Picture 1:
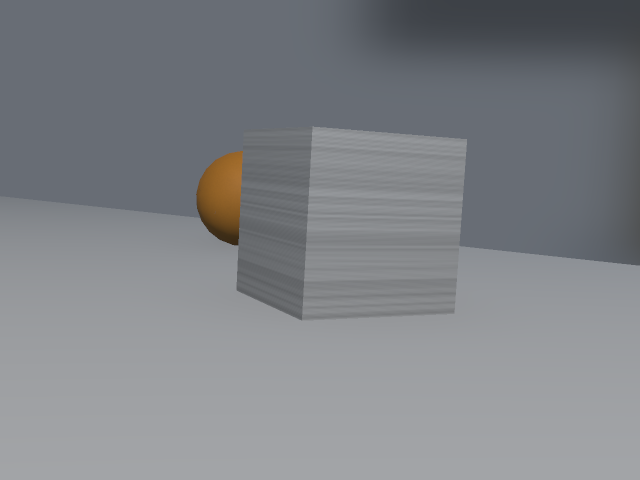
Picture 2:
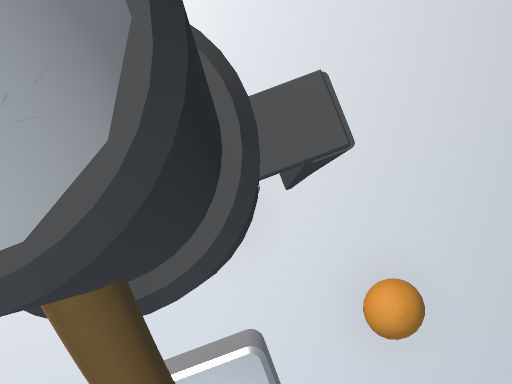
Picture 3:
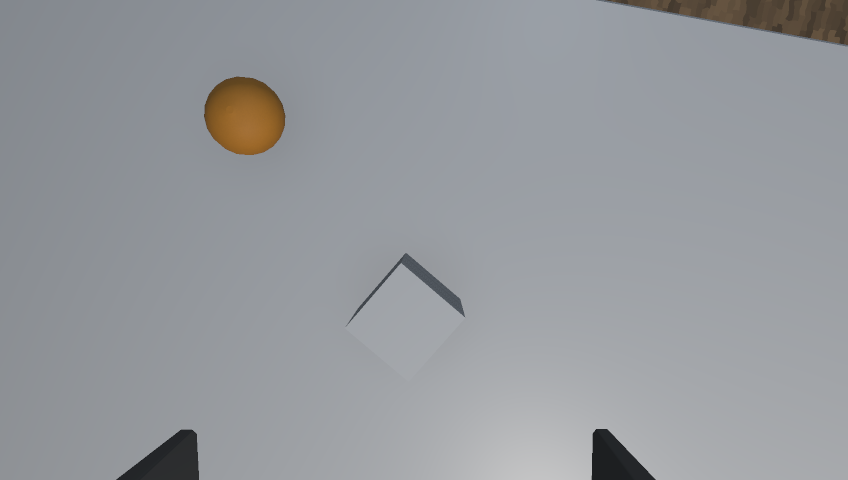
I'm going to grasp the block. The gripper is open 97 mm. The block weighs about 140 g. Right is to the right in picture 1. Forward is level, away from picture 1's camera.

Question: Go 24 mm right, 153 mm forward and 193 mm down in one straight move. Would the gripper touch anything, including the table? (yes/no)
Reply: no
